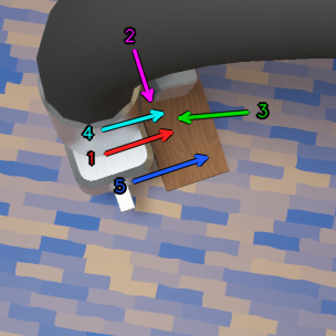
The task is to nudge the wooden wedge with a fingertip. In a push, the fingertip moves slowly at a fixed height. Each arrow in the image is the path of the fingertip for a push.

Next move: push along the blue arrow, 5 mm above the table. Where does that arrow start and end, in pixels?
From [134, 181] to [205, 157]

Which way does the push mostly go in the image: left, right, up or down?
right

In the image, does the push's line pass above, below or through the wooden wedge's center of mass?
Below it

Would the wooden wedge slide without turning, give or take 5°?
No
